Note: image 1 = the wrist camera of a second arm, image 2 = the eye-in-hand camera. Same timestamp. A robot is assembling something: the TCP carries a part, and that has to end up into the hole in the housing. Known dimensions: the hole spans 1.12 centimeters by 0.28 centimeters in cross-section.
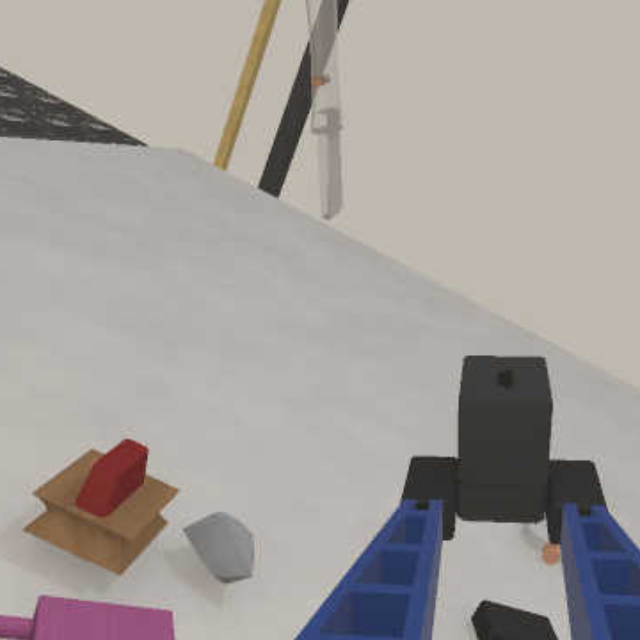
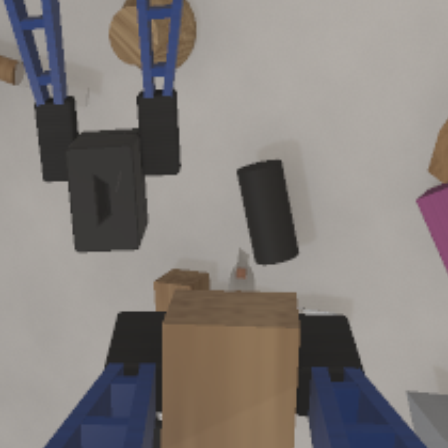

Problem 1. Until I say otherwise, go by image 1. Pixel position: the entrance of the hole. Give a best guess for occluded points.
(504, 377)
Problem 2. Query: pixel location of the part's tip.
(331, 214)
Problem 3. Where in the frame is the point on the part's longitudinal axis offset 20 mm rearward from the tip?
(325, 92)
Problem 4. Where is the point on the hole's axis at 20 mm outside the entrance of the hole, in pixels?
(509, 265)
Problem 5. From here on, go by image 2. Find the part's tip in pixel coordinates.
(243, 270)
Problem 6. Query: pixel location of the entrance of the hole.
(102, 200)
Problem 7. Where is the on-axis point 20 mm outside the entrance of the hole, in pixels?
(90, 222)
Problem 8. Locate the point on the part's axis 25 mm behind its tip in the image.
(240, 302)
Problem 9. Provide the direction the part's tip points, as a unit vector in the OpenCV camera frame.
[0.16, -0.30, 0.94]
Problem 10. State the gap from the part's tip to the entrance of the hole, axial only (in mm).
27.2
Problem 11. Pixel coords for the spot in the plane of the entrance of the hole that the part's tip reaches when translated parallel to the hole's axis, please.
(243, 235)
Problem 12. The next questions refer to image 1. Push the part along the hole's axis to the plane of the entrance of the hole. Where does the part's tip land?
(339, 357)
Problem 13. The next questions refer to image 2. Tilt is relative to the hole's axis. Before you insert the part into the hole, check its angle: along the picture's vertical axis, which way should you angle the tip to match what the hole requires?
Up
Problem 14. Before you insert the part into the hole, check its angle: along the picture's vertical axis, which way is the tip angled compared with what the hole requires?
Down
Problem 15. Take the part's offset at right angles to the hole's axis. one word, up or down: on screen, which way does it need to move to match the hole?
up
